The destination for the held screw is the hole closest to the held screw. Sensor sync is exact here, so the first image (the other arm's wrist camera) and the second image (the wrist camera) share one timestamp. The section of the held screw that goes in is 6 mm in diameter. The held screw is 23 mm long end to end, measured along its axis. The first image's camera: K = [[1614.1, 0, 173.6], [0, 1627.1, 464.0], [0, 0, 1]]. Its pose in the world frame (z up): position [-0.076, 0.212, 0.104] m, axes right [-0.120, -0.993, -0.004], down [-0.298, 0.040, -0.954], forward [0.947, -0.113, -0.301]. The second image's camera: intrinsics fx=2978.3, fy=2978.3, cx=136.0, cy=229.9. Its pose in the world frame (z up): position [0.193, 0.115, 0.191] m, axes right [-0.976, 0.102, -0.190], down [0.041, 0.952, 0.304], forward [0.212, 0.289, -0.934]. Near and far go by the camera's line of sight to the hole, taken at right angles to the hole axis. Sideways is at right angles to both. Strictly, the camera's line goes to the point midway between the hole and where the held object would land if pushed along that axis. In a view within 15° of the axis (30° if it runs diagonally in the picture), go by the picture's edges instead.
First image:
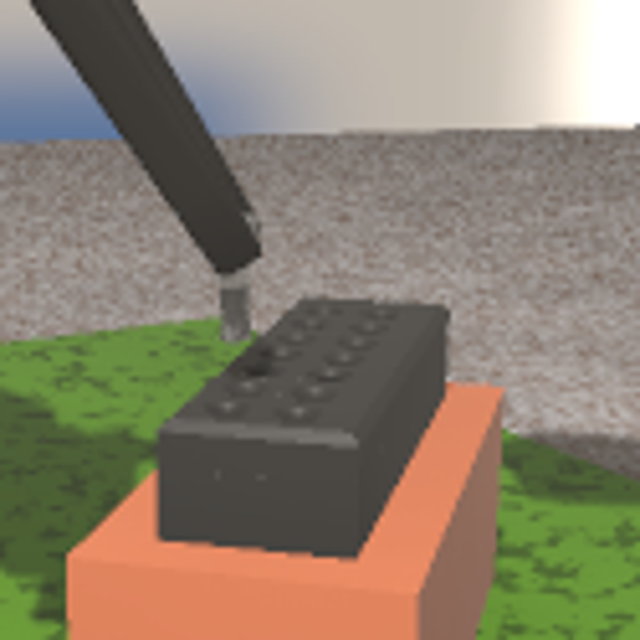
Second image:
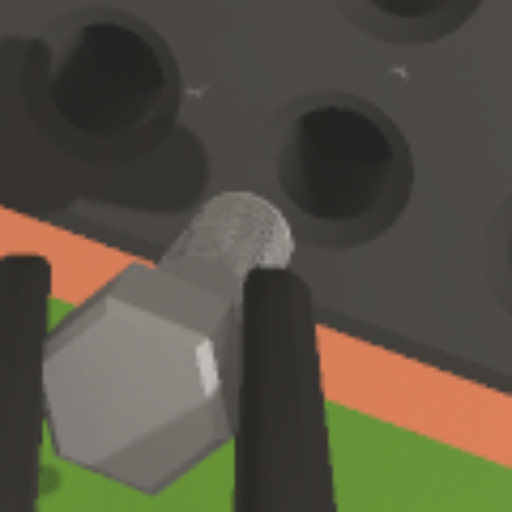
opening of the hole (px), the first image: (246, 388)
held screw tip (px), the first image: (236, 340)
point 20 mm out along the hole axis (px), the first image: (247, 284)
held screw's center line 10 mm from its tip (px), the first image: (234, 287)
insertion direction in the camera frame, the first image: [0.00, 0.95, 0.30]
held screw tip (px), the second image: (242, 239)
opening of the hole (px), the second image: (331, 170)
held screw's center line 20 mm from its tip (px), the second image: (145, 376)
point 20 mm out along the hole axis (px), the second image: (281, 280)
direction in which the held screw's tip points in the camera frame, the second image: [0.28, -0.34, 0.90]
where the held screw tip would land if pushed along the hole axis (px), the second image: (265, 194)
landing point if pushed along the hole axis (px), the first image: (236, 383)

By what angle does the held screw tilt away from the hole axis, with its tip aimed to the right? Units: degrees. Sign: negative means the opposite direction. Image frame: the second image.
3.6

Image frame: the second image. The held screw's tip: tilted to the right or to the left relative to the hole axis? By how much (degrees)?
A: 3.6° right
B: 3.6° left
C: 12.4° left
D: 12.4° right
A

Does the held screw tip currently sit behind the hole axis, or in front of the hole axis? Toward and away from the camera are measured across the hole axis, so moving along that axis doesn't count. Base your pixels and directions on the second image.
behind

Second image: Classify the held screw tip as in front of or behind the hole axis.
behind

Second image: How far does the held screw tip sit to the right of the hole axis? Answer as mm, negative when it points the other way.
-3

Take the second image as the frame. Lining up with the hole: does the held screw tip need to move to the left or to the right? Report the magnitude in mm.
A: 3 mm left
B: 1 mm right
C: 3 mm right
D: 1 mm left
C

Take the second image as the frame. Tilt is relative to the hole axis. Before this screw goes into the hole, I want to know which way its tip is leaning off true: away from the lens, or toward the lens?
Toward the lens

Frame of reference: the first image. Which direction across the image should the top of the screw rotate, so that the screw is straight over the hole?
Right
